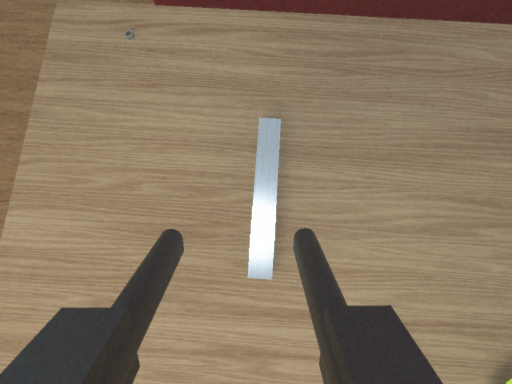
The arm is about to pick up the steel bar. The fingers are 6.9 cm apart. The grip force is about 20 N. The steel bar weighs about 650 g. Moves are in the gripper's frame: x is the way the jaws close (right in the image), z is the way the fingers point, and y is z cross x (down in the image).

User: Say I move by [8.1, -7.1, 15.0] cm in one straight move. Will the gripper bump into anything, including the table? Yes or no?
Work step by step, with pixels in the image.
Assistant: Path of the gripper's tip: [238, 243] to [319, 113]
Height above the table: 11.2 cm to 1.8 cm
After 16.7 cm, a finger hits the steel bar at [275, 131].
Answer: Yes

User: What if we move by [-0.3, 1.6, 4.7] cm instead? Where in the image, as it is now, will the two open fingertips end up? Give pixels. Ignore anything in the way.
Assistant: [196, 230] and [280, 230]

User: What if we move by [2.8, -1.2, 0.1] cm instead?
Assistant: [227, 225] and [338, 224]
